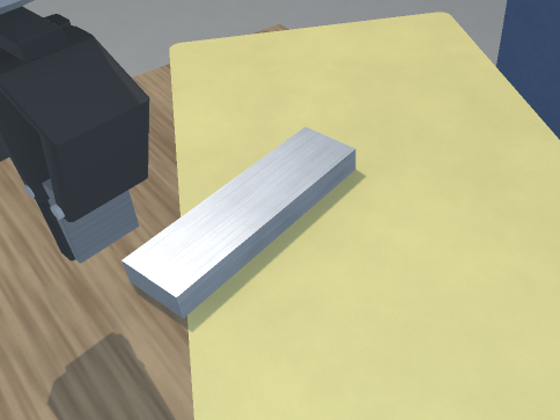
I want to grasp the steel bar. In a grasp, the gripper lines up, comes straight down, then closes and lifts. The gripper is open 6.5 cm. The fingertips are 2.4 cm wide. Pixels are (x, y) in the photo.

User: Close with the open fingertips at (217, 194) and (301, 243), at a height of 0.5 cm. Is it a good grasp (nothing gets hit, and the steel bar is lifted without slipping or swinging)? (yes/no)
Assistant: yes
